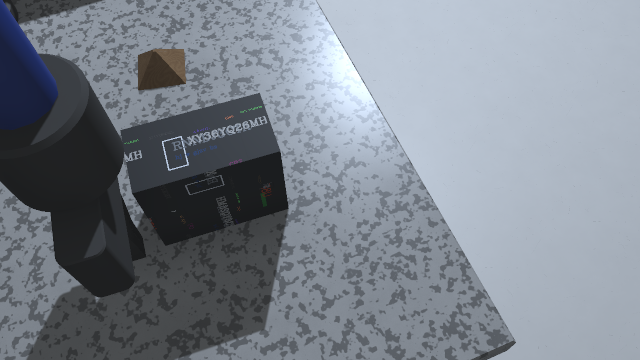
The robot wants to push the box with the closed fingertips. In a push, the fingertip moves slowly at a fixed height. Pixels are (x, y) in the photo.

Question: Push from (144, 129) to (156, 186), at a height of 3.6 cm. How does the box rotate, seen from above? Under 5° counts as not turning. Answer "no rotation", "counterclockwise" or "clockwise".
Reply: counterclockwise
